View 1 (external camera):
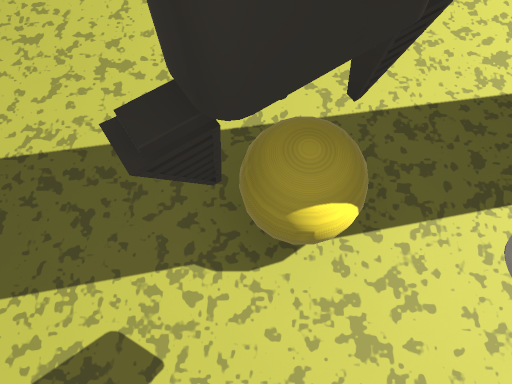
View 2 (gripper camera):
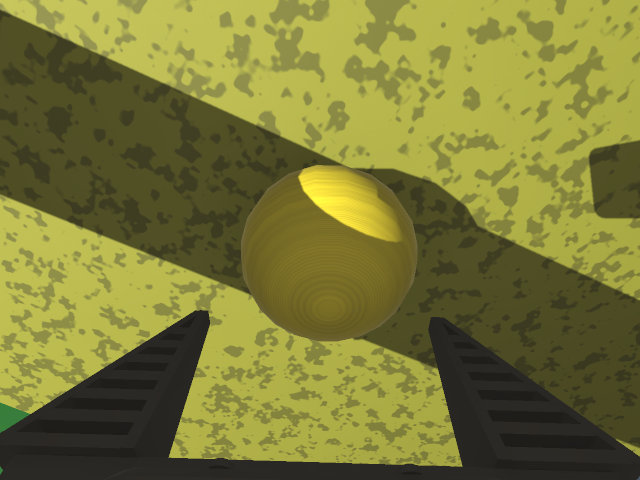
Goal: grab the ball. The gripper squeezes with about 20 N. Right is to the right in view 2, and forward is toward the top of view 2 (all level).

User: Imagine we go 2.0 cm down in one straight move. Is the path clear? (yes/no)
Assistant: yes
